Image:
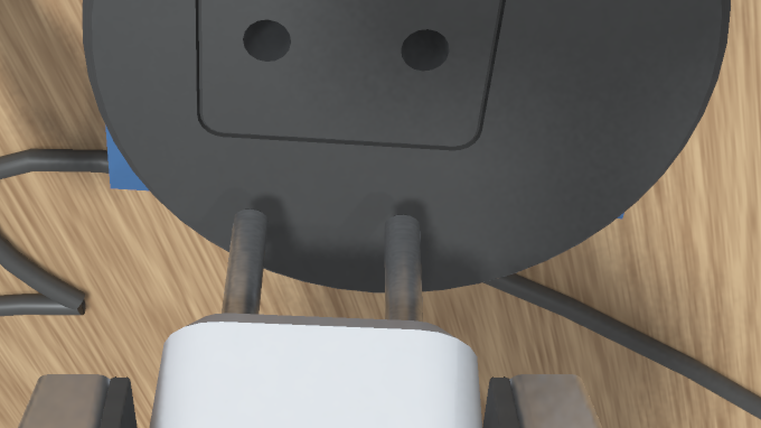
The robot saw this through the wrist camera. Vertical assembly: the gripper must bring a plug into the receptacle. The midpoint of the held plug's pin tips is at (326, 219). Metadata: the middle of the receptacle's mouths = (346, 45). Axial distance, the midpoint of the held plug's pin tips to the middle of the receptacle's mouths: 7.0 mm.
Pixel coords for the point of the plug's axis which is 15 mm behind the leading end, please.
(321, 323)
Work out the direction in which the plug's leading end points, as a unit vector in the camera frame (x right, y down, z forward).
[0.05, -0.72, 0.70]
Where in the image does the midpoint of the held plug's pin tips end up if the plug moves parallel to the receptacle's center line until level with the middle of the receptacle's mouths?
(327, 185)
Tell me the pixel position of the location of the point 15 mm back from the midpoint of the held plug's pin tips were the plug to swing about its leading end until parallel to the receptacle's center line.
(324, 305)
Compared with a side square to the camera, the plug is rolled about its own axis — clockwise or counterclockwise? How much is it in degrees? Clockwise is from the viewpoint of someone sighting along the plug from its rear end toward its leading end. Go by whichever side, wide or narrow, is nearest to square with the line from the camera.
1 degree counterclockwise
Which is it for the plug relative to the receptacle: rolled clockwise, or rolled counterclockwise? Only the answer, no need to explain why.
Counterclockwise
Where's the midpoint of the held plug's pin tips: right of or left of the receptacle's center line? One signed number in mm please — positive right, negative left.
-2
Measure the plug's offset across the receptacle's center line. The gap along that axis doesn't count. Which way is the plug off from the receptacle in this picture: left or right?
left
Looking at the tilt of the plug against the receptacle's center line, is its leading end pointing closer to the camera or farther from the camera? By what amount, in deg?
12 degrees closer
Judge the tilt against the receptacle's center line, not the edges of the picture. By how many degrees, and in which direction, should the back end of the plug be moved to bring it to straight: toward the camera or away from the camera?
12°, toward the camera
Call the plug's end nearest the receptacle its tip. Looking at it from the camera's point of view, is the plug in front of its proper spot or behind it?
behind
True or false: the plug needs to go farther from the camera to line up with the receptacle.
False
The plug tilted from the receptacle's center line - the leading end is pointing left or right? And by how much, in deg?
1 degree right
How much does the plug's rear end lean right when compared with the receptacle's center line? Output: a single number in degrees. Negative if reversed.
-1
